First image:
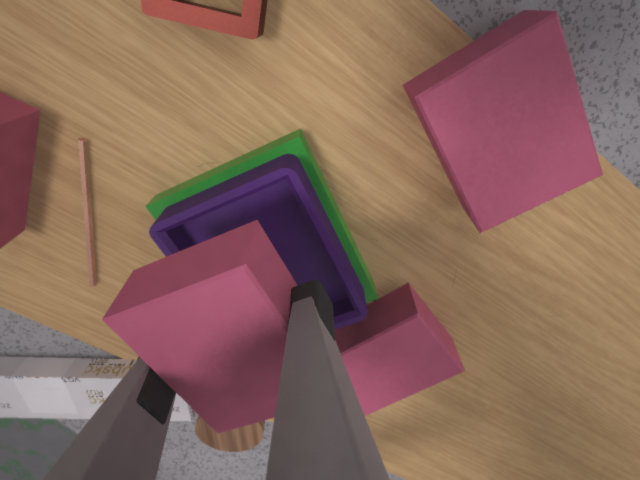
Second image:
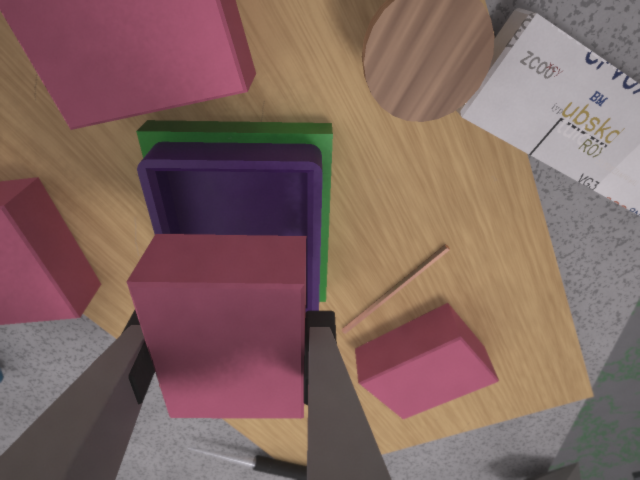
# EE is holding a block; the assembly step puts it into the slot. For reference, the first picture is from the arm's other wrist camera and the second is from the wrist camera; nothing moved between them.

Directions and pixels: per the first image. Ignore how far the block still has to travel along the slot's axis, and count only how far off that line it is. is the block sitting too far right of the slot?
no

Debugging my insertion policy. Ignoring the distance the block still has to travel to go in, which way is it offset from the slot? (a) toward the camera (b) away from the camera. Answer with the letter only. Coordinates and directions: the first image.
a

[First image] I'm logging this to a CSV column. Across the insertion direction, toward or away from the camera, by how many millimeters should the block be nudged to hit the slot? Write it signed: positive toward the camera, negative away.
-2

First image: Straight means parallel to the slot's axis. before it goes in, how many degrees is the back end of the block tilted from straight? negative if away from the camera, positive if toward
-2°
